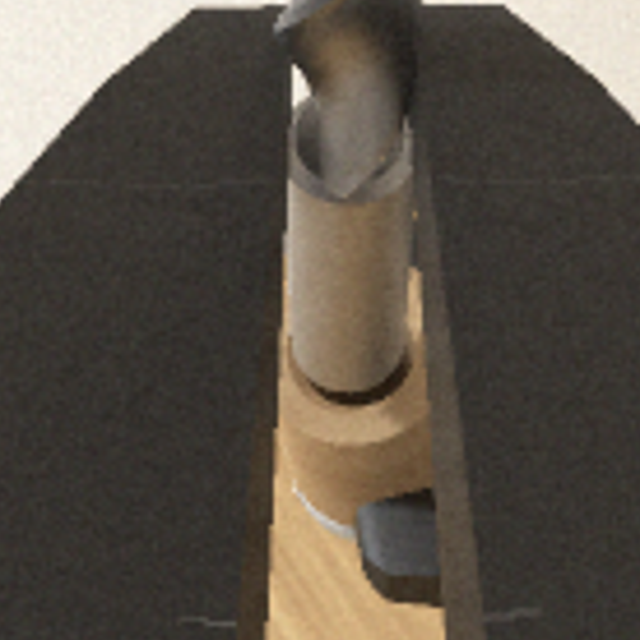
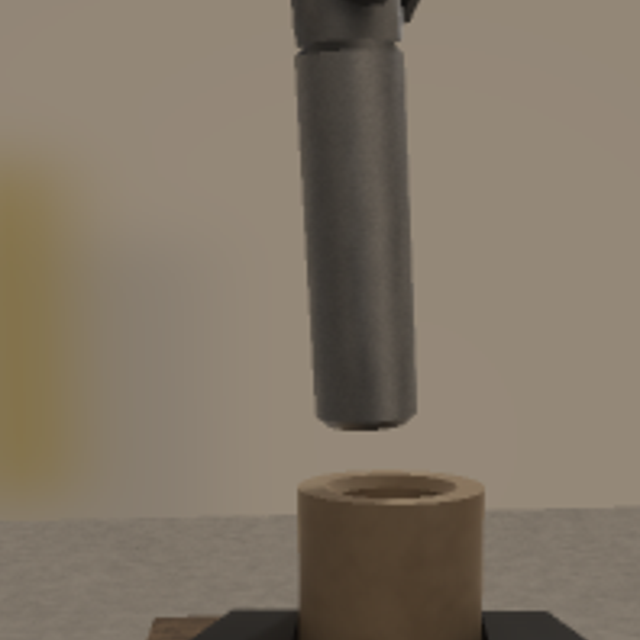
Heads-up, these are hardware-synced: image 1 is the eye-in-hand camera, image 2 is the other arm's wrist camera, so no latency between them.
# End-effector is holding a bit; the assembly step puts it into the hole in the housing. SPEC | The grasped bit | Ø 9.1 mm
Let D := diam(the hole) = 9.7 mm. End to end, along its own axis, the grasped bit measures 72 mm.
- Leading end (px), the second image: [367, 422]

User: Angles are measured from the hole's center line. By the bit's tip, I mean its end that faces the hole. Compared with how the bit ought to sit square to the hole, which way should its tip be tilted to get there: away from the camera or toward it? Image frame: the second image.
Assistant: Toward it

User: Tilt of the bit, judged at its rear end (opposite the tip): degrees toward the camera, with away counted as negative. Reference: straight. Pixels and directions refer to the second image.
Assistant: 5°
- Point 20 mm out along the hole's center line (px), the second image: [393, 261]
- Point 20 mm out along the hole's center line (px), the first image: [331, 226]
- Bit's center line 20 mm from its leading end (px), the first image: [348, 223]

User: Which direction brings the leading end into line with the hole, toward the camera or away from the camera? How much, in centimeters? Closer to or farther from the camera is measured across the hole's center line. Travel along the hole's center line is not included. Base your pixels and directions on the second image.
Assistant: 0.06 cm toward

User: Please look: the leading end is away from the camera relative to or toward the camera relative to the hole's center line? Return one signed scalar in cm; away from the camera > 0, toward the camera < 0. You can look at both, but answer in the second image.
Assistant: 0.06
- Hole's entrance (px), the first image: [356, 345]
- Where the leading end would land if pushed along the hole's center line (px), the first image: [355, 371]

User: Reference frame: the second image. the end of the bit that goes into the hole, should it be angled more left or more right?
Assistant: left

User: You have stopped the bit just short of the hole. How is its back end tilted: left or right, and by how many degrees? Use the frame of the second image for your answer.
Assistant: Left, 3°
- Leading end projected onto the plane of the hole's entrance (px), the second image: [366, 484]
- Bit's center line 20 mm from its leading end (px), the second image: [356, 194]
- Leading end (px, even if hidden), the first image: [348, 340]
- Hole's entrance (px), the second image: [391, 485]
